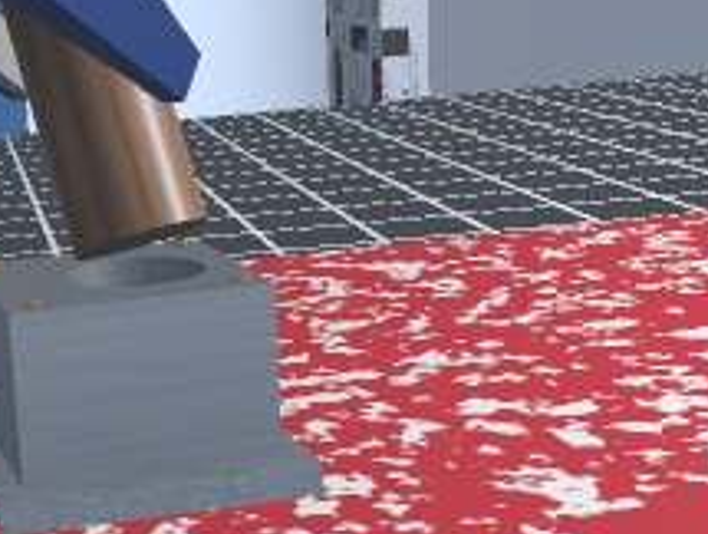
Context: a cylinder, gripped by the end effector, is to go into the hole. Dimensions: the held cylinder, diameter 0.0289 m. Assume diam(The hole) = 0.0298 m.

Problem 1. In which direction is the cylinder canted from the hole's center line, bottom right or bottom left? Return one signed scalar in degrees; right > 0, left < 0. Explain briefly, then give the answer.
Bottom at (141, 239)
30 mm back along its center line: (100, 103)
If it were straight, that would be at (132, 95)
The difference has a component of 32.4 px left
At about 4.84 px/mm, that's 32.4 / 4.84 = 6.7 mm
Its tail end leans asin(6.7 / 30) = 13° that way, so its bottom points right
=> 13
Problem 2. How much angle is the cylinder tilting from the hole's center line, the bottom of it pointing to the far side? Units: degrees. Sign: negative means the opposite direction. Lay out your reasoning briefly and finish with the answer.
If it were straight, the cylinder would be seen about 79° from end-on
It's seen about 96° from end-on
Its tail end leans 96 - 79 = 17° to the far side, so its bottom points to the near side
=> -17
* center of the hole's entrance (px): (135, 271)
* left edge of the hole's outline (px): (65, 276)
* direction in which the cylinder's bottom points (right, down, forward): [0.27, 0.96, -0.07]
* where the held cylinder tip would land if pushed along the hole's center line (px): (143, 272)
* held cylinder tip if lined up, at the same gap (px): (133, 238)
